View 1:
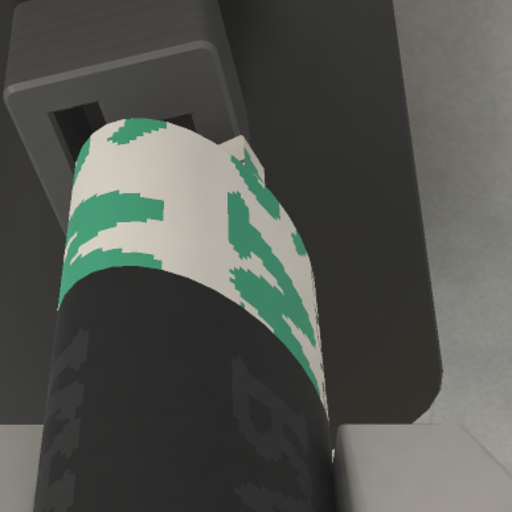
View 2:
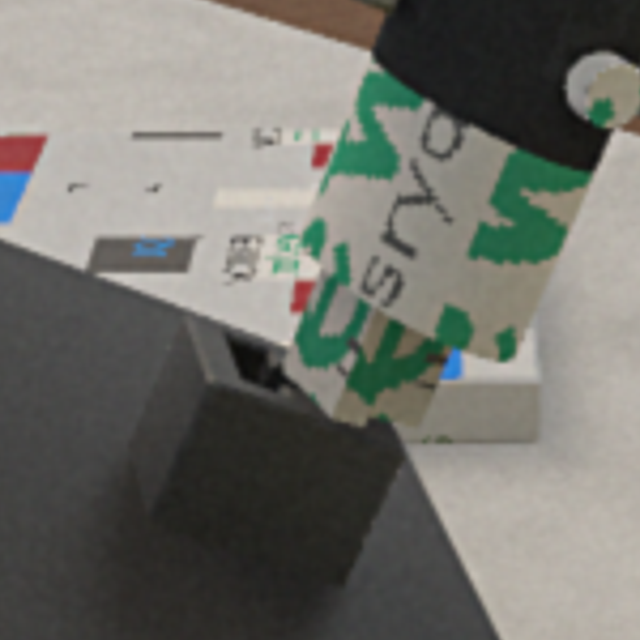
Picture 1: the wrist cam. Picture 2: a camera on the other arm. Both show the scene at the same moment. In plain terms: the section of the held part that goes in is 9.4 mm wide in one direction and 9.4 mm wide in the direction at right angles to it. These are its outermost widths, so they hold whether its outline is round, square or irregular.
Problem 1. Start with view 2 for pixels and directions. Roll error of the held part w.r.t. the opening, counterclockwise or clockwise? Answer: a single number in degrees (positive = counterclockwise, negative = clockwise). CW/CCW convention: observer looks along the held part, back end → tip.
15

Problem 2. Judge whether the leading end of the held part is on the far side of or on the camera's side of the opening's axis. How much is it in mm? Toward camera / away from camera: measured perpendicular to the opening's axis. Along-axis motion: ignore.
Camera's side, 1.5 mm

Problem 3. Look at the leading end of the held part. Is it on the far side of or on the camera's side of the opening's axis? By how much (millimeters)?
Camera's side, 1.5 mm

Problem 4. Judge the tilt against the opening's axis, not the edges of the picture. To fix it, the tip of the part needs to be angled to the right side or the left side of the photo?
It needs to be angled to the left side.

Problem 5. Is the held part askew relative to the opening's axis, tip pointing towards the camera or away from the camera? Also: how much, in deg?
Towards, 1°
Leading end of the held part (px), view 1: (200, 172)
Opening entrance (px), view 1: (135, 151)
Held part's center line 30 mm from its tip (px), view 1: (200, 481)
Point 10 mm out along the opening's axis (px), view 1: (136, 239)
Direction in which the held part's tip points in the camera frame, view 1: [0.00, -0.71, 0.70]
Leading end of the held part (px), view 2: (357, 407)
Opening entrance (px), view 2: (295, 379)
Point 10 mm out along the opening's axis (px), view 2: (350, 259)
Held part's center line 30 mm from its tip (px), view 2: (516, 23)
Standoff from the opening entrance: 0.5 mm
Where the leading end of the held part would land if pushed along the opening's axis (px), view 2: (355, 412)
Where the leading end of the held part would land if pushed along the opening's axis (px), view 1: (200, 168)

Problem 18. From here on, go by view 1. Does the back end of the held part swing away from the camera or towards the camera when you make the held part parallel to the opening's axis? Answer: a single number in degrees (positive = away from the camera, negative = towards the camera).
1
